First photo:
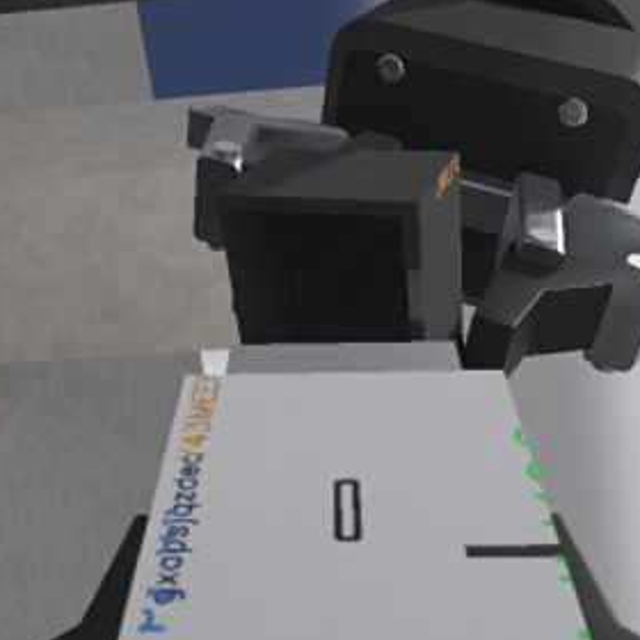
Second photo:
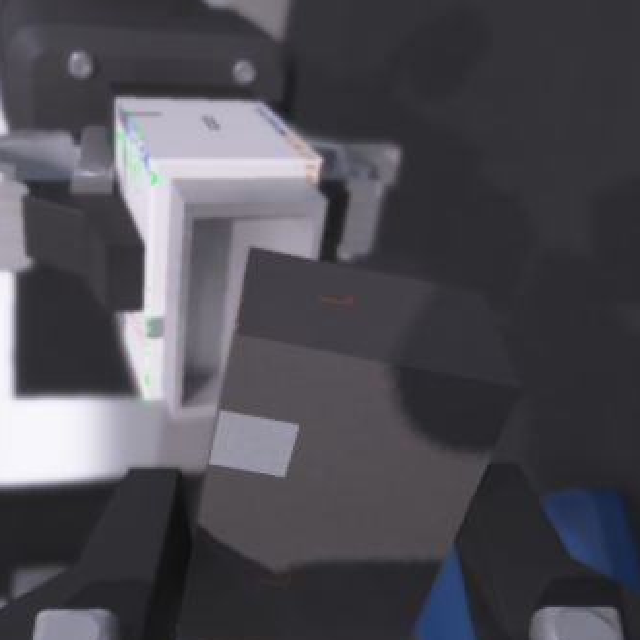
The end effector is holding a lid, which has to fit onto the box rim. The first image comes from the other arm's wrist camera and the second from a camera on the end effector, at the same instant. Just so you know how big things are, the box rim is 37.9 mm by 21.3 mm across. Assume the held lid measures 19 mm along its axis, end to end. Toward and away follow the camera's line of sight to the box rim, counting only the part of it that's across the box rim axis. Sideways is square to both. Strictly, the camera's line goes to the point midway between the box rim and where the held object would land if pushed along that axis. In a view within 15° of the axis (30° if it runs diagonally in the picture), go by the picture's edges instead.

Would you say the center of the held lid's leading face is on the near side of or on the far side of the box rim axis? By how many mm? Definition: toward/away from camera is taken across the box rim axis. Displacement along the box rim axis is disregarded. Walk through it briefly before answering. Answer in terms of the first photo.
The first photo: leading end at (328, 353), box rim at (343, 497)
The second photo: leading end at (323, 419), box rim at (245, 315)
Let g be the gap along the axis, d the offset away from the first photo's camera, and s the offset to the right in the first photo
s ≈ -1.4 mm
In the first photo it looks 18.8 mm out along the axis: 0.64 g - 0.76 d - 0.01 s = 18.8
In the second photo it looks 16.1 mm out along the axis: 0.59 g + 0.69 d - 0.41 s = 16.1
Solving: g = 27.8 mm, d = -1.3 mm
Answer: 1.3 mm to the near side
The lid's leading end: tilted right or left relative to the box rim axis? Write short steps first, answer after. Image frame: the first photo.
Leading end at (328, 353)
10 mm back along its center line: (354, 319)
If it were straight, that would be at (328, 317)
The difference has a component of 25.9 px right
At about 7.08 px/mm, that's 25.9 / 7.08 = 3.7 mm
Its tail end leans asin(3.7 / 10) = 22° that way, so its leading end points left
Answer: Left
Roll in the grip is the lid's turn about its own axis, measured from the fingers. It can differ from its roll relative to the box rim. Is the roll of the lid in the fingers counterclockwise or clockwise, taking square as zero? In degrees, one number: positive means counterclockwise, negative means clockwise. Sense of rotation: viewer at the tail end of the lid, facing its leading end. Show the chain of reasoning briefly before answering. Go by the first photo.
Across its leading end, its midline runs from (239, 344) to (426, 364)
Square in the fingers, that would run from (238, 323) to (424, 385)
So it's rolled about 14° clockwise
Answer: -14
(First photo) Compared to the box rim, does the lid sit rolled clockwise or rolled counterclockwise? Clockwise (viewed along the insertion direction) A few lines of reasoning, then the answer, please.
Across its leading end, its midline runs from (239, 344) to (426, 364)
Matched to the box rim, that would run from (238, 337) to (426, 372)
So it's rolled about 5° clockwise
Answer: Clockwise
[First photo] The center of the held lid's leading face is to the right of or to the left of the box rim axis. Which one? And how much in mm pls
1.4 mm left
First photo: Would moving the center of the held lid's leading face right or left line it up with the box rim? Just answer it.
Right
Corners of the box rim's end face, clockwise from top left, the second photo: (184, 203), (327, 199), (294, 405), (172, 420)
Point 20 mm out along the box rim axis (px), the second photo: (290, 392)
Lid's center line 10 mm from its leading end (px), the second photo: (324, 473)
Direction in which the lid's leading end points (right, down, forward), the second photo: [0.02, -0.50, 0.86]
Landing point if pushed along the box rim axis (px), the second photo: (255, 308)
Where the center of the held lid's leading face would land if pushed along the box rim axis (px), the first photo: (329, 488)
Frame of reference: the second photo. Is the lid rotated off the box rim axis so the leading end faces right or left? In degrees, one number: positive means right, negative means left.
18
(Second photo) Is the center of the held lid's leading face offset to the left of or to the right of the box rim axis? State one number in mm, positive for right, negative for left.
1.9
